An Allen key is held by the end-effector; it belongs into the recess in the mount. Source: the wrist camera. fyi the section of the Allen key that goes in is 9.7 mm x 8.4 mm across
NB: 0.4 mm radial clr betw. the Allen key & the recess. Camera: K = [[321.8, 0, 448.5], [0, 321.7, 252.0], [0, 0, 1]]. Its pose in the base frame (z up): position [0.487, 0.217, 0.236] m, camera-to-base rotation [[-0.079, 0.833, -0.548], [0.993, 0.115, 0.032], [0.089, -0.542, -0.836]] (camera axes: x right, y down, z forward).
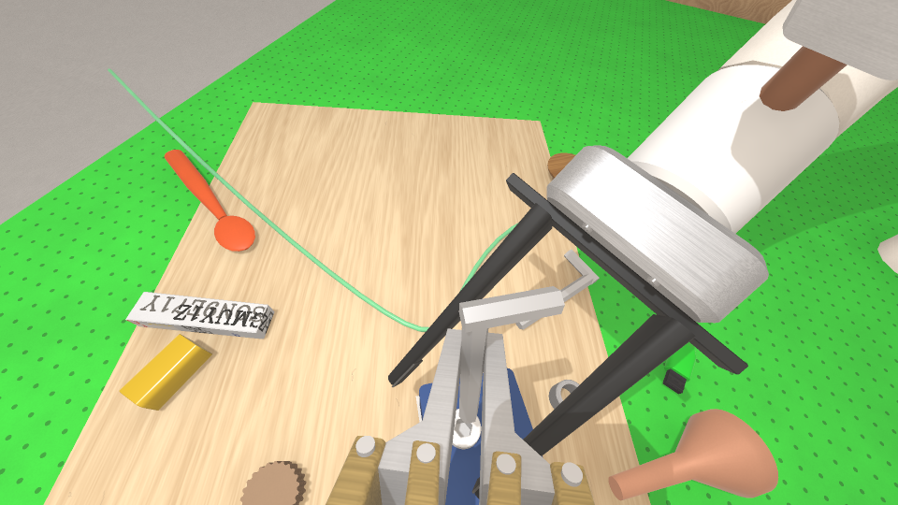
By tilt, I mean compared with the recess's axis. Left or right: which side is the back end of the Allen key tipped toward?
Left

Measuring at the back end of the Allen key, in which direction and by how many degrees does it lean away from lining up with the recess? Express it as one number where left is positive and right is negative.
+4°

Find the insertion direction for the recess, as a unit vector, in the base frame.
[0.14, 0.04, -0.99]

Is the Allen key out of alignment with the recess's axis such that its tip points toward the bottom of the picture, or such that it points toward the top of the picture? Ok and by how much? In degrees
6° down

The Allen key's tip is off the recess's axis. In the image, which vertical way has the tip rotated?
Down

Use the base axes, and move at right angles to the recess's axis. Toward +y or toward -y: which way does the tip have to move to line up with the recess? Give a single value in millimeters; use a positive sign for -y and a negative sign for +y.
0.0

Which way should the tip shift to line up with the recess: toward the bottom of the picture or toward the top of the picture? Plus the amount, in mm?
0.2 mm up

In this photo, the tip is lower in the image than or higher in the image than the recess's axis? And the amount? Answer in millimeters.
0.2 mm lower

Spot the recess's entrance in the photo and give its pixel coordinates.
(463, 427)

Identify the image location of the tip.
(468, 414)

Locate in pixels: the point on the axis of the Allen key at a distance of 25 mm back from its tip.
(470, 392)

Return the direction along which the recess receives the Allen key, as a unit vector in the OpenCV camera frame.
[-0.06, 0.66, 0.75]

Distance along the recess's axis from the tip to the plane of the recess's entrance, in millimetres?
Unclear from nearly end-on: about 21 to 42 mm. A side view would settle it.

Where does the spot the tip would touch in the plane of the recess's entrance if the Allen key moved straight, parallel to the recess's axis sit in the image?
(463, 427)

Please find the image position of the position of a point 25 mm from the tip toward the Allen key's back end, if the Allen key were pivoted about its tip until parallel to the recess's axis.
(474, 398)

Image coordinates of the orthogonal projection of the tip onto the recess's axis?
(468, 414)
